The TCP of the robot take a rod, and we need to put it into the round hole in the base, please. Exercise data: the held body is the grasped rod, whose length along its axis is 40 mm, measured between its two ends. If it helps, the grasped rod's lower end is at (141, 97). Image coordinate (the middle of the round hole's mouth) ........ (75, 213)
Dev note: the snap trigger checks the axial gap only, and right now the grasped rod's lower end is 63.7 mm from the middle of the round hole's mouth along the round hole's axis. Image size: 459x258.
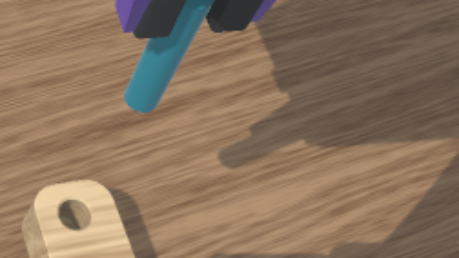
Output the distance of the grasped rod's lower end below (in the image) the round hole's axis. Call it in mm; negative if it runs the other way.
-6.0

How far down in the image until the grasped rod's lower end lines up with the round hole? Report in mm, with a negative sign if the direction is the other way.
6.0
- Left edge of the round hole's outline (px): (59, 213)

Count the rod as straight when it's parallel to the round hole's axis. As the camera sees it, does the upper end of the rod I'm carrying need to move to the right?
Yes

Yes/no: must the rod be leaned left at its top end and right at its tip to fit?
no
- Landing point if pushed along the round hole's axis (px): (74, 196)
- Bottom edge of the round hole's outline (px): (77, 229)
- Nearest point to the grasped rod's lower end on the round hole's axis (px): (144, 119)
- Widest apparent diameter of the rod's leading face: 36 px
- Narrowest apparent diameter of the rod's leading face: 27 px
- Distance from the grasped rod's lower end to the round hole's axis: 6.1 mm
